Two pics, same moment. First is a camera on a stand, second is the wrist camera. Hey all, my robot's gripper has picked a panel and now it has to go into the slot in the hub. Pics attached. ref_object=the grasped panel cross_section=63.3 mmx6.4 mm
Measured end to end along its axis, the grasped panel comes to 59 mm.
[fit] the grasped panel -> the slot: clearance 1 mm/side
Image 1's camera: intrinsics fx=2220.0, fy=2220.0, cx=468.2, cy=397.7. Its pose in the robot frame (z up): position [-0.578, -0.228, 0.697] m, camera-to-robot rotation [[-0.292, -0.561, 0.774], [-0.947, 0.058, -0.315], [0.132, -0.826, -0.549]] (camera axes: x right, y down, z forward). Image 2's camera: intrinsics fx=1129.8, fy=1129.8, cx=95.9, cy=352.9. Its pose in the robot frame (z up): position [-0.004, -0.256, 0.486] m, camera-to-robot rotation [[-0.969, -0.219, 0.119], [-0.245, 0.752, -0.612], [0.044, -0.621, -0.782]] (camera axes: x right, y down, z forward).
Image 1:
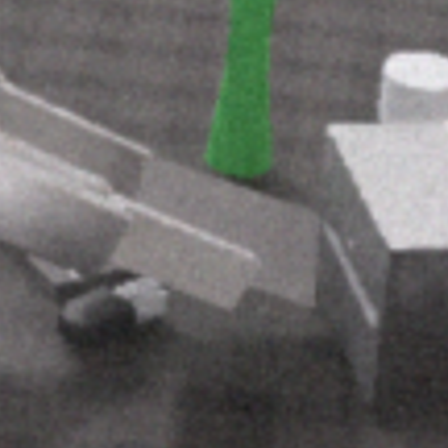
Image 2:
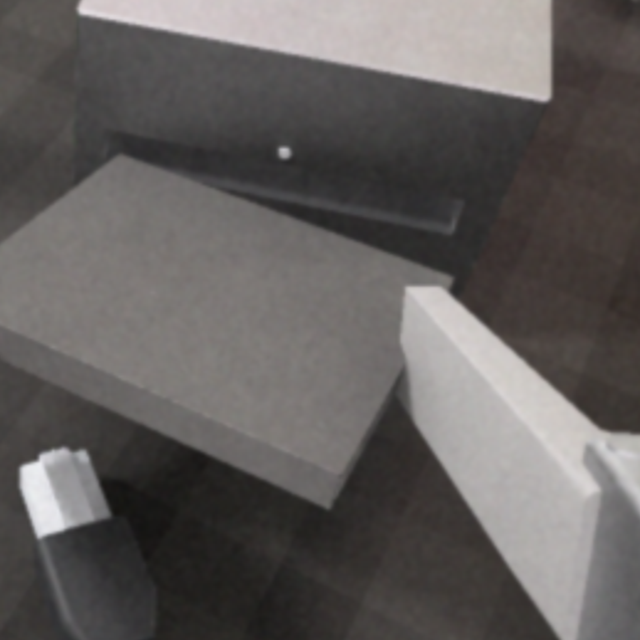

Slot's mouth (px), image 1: (348, 262)
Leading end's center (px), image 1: (313, 267)
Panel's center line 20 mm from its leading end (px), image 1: (253, 246)
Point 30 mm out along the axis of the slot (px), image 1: (254, 266)
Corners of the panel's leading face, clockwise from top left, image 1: (319, 213), (314, 307), (307, 325), (312, 230)
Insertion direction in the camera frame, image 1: [0.95, -0.06, 0.32]
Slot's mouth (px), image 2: (277, 181)
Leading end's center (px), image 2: (274, 227)
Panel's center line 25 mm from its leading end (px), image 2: (218, 290)
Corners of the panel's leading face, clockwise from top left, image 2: (120, 153), (454, 277), (442, 308), (115, 184)
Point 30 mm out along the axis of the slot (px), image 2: (251, 300)
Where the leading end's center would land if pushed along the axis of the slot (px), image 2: (284, 185)
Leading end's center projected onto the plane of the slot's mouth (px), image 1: (349, 266)
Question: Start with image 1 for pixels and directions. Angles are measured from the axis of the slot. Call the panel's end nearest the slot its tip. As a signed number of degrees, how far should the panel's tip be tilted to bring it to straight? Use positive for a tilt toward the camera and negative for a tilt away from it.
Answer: -6°
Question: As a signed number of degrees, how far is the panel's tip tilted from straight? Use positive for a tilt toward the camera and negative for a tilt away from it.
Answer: +6°
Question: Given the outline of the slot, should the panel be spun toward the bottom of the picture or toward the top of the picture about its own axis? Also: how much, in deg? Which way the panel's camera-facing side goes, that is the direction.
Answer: Down, 1°
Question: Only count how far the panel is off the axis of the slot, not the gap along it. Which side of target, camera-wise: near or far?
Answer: Near.
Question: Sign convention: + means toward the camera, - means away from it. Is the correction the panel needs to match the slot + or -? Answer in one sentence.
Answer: The correction is -.
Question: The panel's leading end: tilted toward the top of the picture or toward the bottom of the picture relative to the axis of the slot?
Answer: Down
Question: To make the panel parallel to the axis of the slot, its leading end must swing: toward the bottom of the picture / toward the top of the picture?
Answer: Up
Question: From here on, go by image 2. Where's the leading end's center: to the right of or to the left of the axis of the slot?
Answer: Right
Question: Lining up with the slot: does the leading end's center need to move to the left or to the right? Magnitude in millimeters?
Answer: Left, 1.2 mm
